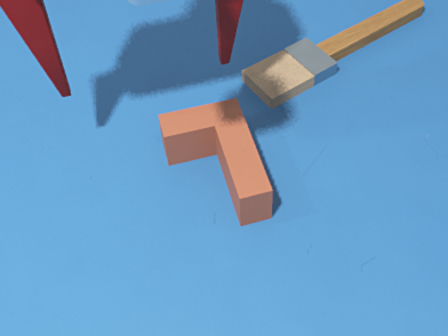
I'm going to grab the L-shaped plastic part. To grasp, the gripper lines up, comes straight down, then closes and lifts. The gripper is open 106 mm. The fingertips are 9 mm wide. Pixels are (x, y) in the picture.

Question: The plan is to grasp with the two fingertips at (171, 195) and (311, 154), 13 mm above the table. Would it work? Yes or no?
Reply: Yes
